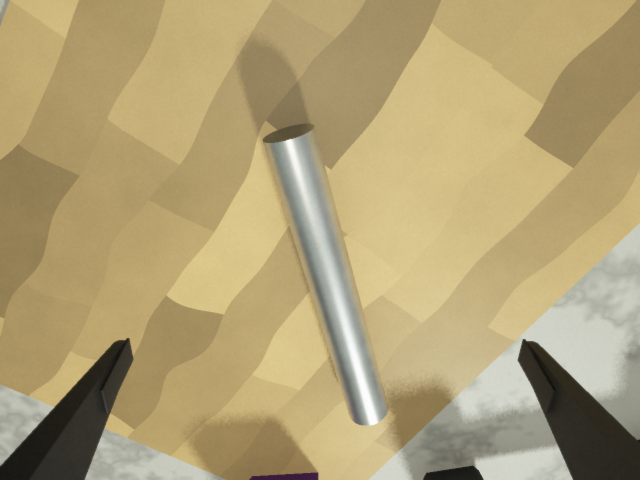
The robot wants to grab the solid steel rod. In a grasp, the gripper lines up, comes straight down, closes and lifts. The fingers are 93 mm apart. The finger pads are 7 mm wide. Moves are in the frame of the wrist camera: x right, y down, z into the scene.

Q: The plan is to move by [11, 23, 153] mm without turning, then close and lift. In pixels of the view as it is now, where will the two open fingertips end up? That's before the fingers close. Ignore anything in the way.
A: [257, 329] and [427, 329]

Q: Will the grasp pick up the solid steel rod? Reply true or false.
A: false

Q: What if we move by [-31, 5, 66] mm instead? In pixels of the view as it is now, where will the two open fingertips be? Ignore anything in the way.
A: [114, 324] and [365, 325]

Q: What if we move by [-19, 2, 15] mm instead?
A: [82, 343] and [429, 343]
